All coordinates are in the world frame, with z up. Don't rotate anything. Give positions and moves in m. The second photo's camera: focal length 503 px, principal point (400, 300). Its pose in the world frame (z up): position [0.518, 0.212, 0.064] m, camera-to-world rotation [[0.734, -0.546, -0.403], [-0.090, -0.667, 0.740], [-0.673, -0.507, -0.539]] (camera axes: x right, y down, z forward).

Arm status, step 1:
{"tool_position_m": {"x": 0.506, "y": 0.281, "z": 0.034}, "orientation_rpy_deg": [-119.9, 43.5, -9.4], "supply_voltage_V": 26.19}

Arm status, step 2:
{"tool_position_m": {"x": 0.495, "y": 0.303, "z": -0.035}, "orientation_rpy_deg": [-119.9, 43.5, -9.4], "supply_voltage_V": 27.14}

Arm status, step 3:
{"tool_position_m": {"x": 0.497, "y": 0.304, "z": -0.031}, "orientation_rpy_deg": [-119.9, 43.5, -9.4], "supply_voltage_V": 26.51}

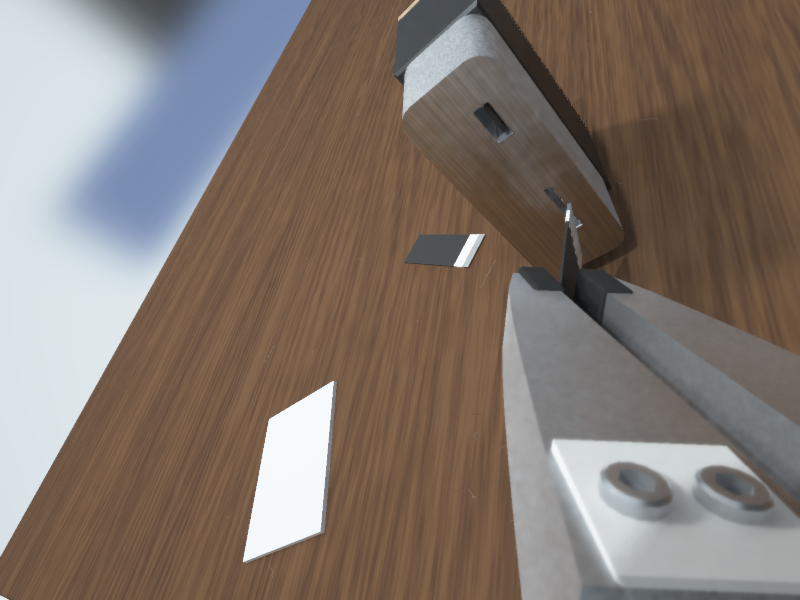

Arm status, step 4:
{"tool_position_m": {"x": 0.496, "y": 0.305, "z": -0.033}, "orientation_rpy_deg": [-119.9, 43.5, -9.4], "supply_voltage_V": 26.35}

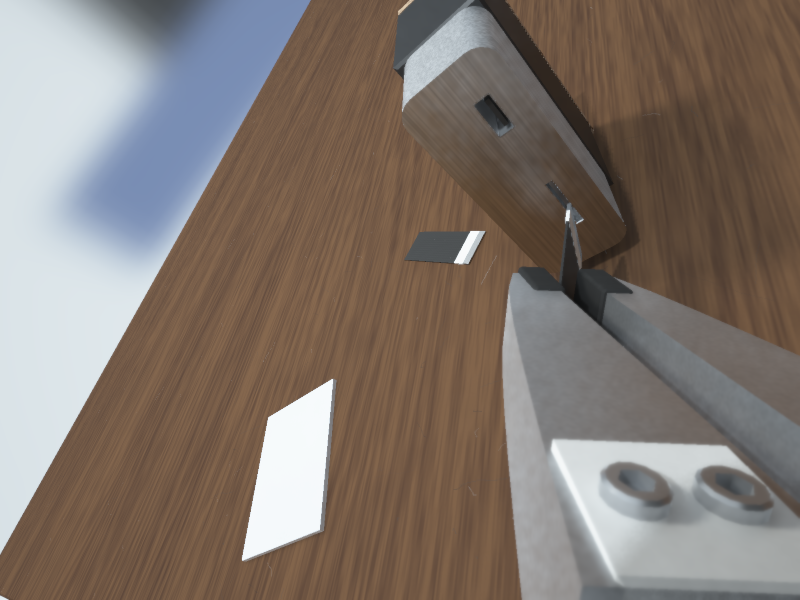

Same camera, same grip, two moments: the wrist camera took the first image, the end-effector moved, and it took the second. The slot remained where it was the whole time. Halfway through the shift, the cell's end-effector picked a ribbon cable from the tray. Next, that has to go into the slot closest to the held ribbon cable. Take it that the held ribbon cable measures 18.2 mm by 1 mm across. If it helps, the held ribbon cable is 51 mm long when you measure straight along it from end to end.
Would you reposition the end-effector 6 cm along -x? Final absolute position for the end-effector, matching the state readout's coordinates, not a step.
{"x": 0.436, "y": 0.305, "z": -0.033}
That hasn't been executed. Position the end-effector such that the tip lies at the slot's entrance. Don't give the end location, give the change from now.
{"x": 0.002, "y": 0.011, "z": 0.002}
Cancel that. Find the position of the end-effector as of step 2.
{"x": 0.495, "y": 0.303, "z": -0.035}
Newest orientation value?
[-119.9, 43.5, -9.4]
